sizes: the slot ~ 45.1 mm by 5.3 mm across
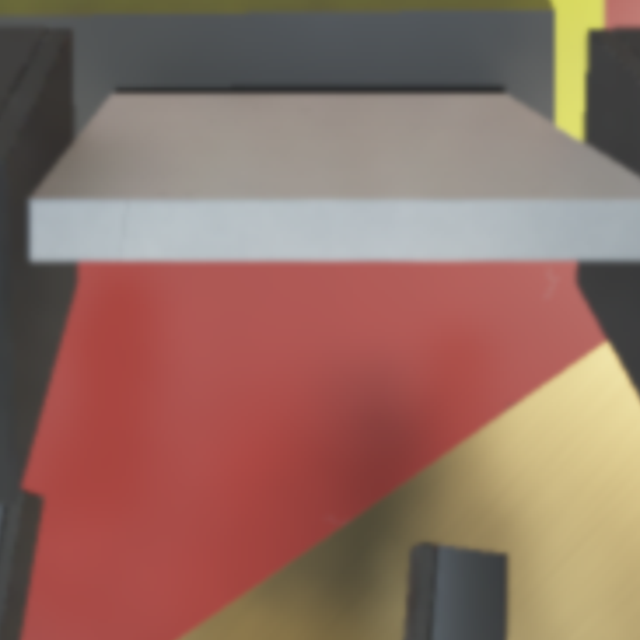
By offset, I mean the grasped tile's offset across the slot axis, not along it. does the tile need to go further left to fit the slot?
yes
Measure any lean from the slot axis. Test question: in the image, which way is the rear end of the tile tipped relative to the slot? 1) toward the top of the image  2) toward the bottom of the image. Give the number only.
1
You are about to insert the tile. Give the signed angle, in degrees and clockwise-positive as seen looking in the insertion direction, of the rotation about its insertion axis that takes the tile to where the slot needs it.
-2°
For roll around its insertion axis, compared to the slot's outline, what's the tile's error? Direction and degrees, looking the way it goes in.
Clockwise 2°
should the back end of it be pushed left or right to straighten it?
left
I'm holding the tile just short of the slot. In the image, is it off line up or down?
up
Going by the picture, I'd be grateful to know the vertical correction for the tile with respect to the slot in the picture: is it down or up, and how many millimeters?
Down, 0.7 mm
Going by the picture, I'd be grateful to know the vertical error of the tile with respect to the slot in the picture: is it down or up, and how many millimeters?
Up, 0.7 mm
